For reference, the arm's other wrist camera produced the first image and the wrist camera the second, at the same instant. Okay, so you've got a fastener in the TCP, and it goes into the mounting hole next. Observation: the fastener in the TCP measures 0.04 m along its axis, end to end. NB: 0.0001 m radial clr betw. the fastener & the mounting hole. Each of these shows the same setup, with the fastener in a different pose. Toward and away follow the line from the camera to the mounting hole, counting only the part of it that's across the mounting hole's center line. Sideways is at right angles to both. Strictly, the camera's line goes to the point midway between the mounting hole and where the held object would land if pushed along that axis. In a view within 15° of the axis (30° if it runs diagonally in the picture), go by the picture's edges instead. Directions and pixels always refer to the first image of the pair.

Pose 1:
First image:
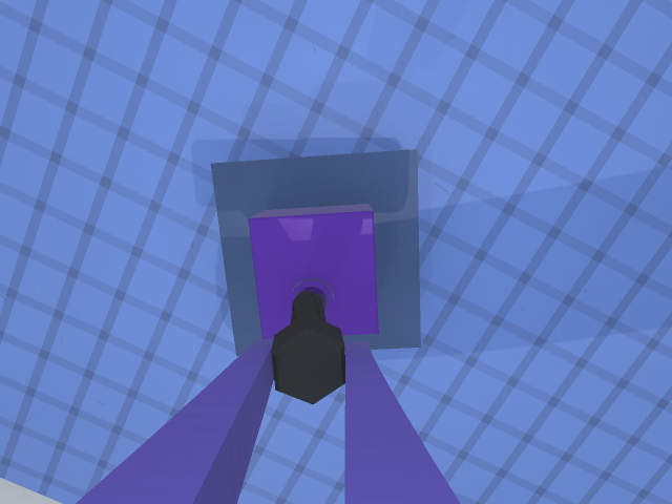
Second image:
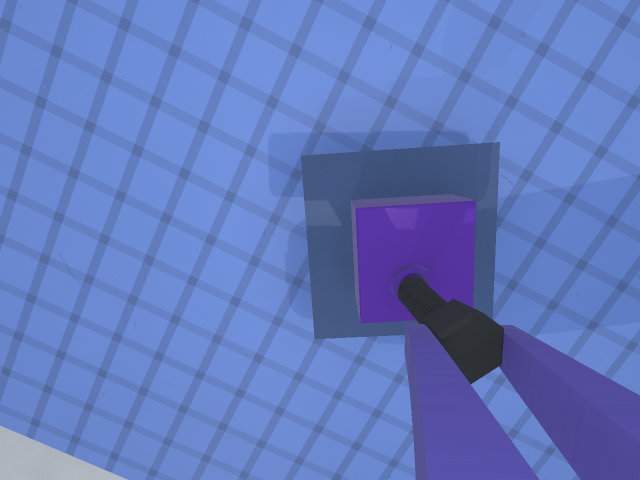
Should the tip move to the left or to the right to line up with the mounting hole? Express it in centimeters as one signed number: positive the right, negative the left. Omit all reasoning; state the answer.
+0.09

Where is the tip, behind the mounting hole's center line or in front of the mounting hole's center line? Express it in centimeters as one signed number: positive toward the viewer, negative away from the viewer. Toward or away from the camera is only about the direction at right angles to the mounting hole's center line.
-0.11

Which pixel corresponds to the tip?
[307, 305]

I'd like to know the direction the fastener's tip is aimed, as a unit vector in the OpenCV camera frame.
[-0.09, -0.20, 0.98]

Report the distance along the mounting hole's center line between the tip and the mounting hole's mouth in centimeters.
0.13 cm

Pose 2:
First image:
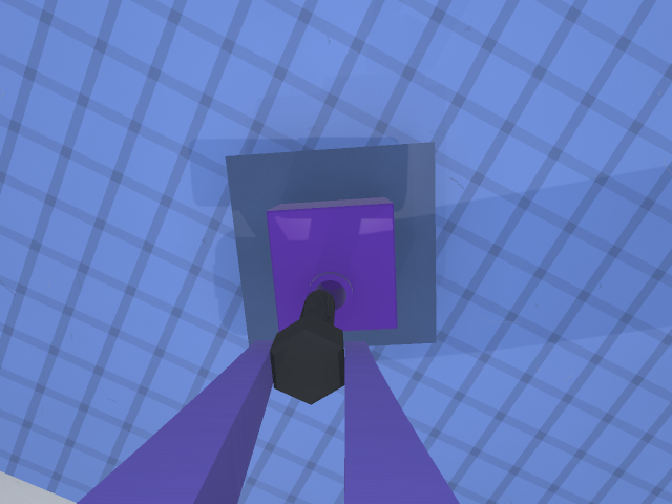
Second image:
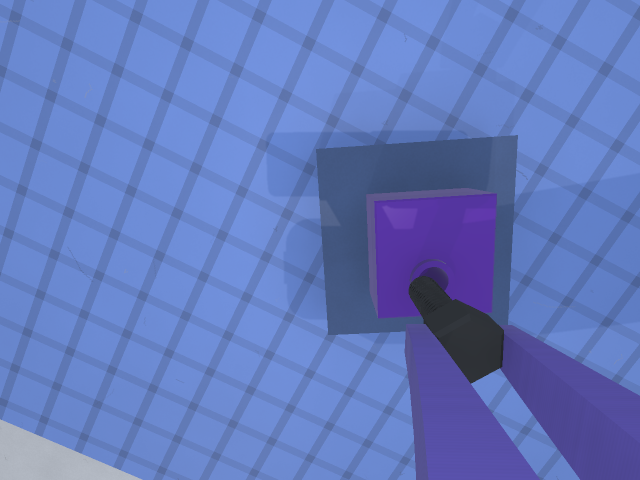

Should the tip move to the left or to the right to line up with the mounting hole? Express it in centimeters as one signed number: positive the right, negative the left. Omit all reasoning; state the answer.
+0.28

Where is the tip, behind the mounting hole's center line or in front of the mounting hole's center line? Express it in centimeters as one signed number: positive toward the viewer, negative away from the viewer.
-0.32

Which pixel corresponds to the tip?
[320, 304]

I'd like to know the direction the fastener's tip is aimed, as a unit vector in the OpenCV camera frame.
[0.03, -0.21, 0.98]

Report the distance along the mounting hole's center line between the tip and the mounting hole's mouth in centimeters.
0.01 cm

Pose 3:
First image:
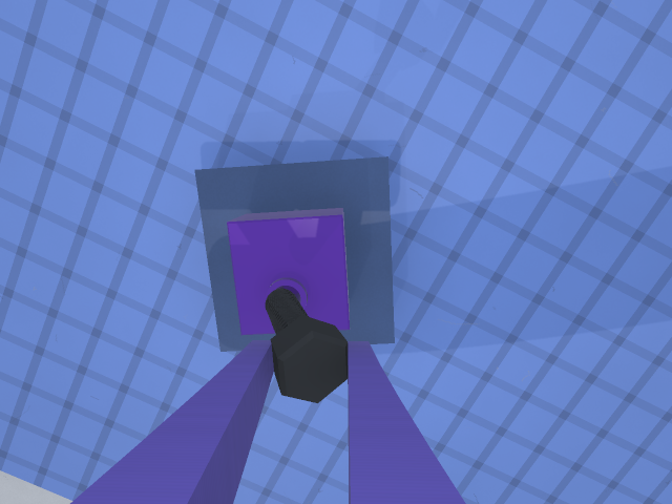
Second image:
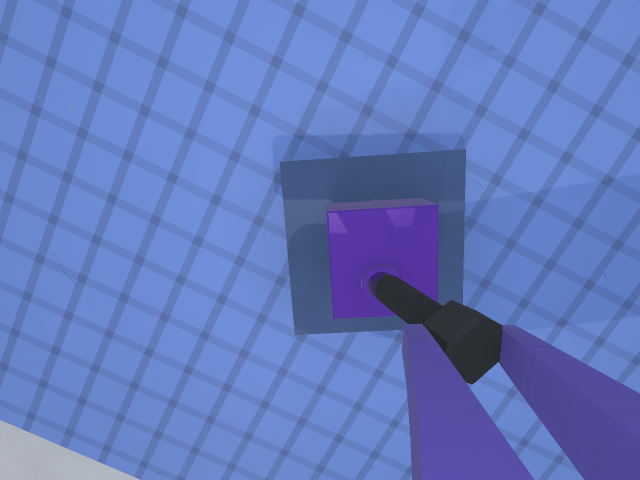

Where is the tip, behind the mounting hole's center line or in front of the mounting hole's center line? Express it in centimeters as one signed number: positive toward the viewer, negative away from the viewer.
+0.28

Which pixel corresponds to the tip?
[280, 302]

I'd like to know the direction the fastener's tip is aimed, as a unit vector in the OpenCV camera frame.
[-0.33, -0.24, 0.91]

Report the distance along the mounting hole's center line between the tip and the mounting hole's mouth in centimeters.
1.13 cm
